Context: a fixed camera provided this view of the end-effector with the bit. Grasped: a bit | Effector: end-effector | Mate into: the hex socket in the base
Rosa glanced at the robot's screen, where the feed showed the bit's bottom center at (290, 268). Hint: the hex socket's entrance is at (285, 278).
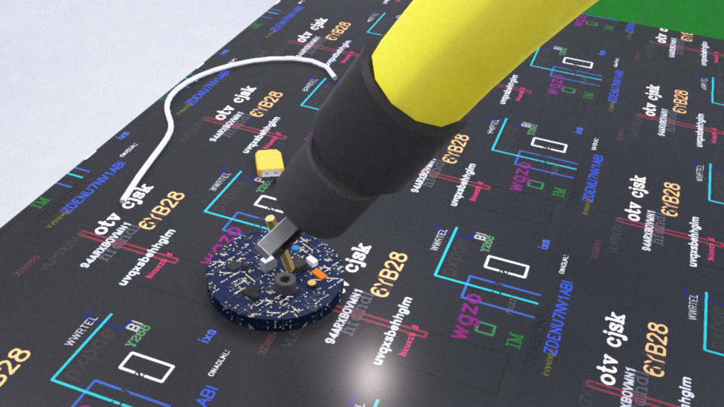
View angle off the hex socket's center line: 48.7°
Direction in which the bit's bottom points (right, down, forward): [0.23, 0.74, 0.63]
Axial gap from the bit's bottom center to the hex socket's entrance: 11.6 mm
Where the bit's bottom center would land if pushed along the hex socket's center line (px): (290, 281)
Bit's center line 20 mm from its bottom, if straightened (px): (290, 246)
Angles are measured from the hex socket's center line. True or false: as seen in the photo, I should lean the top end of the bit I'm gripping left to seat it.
False
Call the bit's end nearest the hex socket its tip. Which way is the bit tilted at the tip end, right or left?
Right
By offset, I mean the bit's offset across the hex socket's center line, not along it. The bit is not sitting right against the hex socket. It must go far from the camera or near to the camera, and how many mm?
Far from the camera, by 3.3 mm.
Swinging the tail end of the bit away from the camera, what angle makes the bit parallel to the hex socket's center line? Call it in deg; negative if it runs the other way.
+3.4
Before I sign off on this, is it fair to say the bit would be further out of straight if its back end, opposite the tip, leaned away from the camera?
No
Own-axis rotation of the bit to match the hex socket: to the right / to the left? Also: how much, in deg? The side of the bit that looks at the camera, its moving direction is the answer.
Hard to tell from this view: somewhere between 19.0° left and 16.0° right. A closer look or another angle would help.
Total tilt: 16.8°
